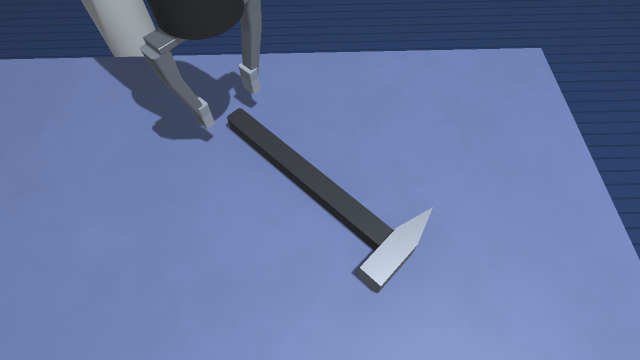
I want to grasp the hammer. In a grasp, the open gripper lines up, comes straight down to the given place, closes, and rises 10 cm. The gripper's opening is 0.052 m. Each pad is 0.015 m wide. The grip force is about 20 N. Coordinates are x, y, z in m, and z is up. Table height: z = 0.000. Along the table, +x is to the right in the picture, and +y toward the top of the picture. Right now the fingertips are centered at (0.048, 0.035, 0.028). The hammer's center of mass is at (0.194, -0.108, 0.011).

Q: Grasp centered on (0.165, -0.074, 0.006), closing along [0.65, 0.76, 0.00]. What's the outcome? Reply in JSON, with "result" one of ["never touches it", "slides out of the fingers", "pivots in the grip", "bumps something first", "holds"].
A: {"result": "holds"}
